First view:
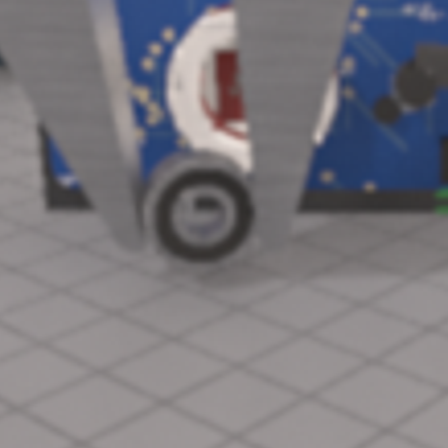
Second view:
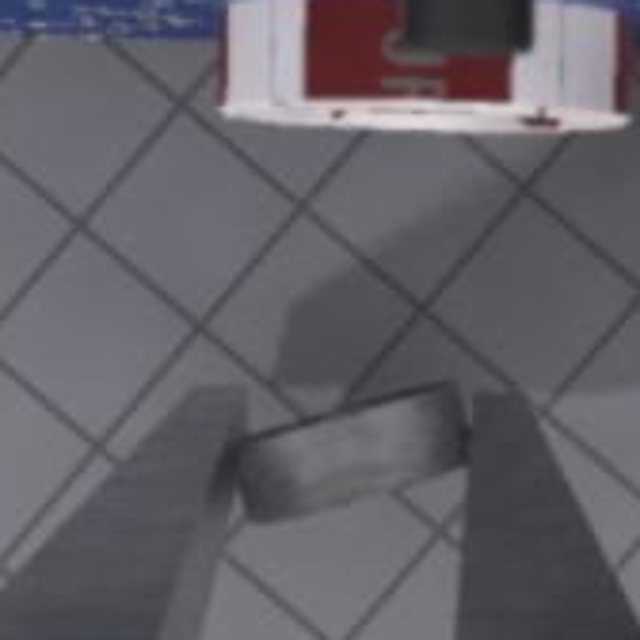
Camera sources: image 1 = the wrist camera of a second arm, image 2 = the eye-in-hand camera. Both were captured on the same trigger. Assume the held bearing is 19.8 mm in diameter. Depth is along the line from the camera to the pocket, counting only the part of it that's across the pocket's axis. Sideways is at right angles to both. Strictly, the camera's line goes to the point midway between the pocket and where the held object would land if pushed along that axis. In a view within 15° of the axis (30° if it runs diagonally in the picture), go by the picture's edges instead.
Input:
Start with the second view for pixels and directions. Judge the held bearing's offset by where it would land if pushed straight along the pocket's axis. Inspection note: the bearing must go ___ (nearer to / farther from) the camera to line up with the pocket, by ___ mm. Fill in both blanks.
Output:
Nearer to, 13.9 mm
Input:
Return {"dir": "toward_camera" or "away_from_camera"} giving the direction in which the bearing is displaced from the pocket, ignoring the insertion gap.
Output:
{"dir": "away_from_camera"}
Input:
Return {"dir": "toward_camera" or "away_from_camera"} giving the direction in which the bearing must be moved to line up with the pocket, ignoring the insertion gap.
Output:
{"dir": "toward_camera"}
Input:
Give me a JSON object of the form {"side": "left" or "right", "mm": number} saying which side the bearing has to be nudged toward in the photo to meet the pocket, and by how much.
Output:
{"side": "right", "mm": 6.0}
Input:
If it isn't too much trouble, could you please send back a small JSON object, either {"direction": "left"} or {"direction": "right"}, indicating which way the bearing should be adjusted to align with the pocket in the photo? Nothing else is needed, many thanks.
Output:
{"direction": "right"}
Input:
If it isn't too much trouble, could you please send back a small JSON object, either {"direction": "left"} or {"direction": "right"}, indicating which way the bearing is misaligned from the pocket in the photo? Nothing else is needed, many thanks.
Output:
{"direction": "left"}
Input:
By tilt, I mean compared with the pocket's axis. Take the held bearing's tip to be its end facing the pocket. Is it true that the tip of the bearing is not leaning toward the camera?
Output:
Yes
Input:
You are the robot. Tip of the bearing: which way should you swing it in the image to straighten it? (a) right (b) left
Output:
a
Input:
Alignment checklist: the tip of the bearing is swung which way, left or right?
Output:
left
